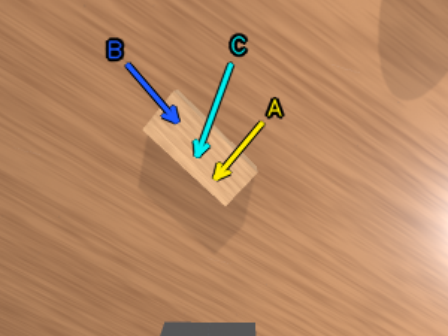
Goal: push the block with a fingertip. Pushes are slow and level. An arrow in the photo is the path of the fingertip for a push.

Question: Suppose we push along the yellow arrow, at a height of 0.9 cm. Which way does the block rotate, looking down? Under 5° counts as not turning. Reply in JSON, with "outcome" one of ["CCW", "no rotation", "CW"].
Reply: {"outcome": "CW"}
